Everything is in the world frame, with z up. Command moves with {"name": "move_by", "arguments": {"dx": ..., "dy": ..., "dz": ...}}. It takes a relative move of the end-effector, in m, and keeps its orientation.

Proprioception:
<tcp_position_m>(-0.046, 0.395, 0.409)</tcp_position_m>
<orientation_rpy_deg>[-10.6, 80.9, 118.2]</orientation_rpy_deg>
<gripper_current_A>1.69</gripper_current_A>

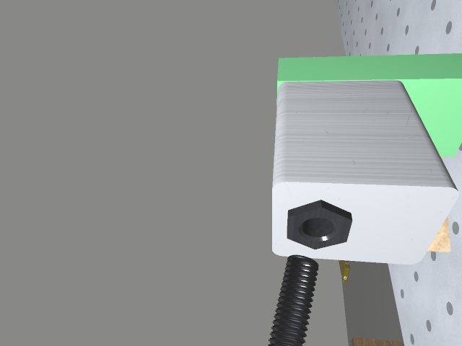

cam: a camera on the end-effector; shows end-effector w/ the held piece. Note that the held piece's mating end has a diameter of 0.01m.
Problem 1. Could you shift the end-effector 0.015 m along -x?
{"name": "move_by", "arguments": {"dx": -0.015, "dy": 0.000, "dz": 0.000}}
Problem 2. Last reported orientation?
[-10.6, 80.9, 118.2]
